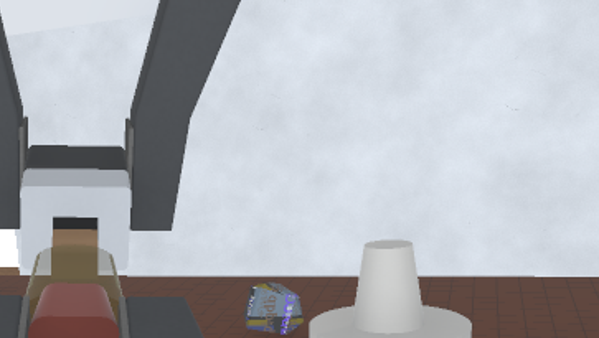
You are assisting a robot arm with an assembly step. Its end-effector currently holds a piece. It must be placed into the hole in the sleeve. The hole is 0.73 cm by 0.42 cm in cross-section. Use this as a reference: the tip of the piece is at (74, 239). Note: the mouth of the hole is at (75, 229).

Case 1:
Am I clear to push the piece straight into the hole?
Yes. It's lined up and straight, so guide it straight in.

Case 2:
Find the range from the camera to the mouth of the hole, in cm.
13.2 cm

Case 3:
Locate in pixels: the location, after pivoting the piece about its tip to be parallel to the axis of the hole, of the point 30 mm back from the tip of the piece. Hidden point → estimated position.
(73, 333)

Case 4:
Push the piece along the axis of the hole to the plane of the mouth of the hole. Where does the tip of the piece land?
(75, 228)
